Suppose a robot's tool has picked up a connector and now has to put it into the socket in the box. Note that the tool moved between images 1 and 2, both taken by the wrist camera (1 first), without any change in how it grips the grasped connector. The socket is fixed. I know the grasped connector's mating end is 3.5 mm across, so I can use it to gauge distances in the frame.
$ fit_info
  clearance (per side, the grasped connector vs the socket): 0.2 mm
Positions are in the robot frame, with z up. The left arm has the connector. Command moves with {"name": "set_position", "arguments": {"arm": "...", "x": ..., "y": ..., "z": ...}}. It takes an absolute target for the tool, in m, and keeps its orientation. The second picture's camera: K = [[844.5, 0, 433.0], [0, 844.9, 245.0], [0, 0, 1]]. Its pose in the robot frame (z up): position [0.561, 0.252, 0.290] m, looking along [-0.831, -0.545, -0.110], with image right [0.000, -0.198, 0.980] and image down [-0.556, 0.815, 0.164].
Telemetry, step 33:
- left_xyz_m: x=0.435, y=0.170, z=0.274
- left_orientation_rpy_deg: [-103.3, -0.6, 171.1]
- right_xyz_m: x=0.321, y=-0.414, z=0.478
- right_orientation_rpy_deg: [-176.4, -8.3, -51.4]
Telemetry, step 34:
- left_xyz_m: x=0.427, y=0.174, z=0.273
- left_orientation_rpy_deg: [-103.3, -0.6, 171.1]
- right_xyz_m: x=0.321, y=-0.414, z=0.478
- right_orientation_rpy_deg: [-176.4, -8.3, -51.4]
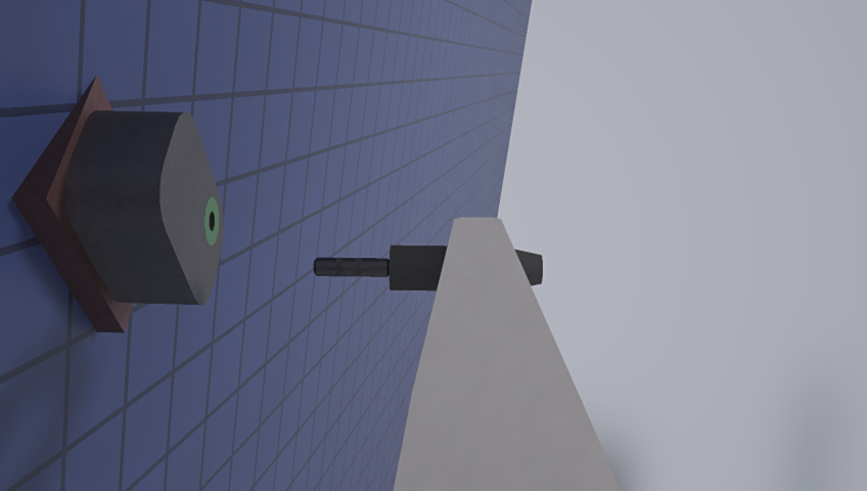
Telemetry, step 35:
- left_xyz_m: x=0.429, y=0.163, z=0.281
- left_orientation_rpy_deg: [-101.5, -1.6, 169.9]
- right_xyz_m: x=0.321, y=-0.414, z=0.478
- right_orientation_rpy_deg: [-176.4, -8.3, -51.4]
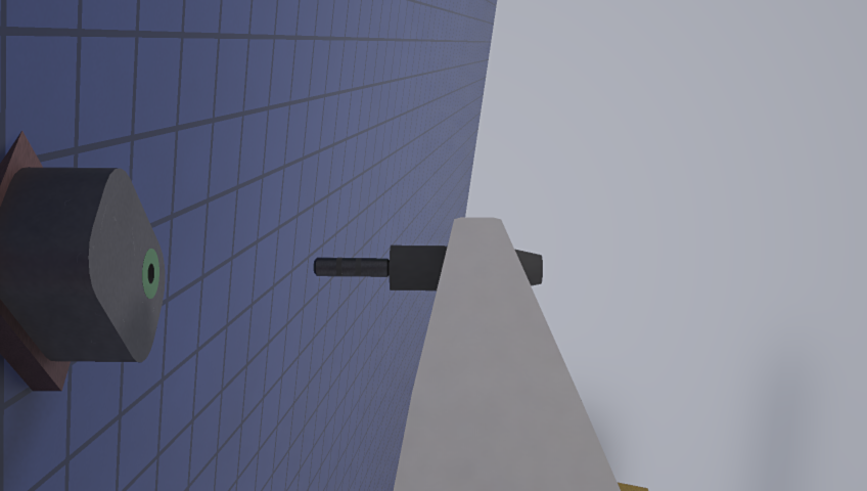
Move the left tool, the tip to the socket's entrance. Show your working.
Now at x=0.429, y=0.163, z=0.281
Move by x=0.000, y=0.008, z=-0.029
x: 0.429 + 0.000 = 0.429
y: 0.163 + 0.008 = 0.171
z: 0.281 - 0.029 = 0.252
Final answer: {"name": "set_position", "arguments": {"arm": "left", "x": 0.429, "y": 0.171, "z": 0.252}}

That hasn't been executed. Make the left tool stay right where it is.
{"name": "set_position", "arguments": {"arm": "left", "x": 0.429, "y": 0.163, "z": 0.281}}

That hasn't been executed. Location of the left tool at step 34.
x=0.427, y=0.174, z=0.273
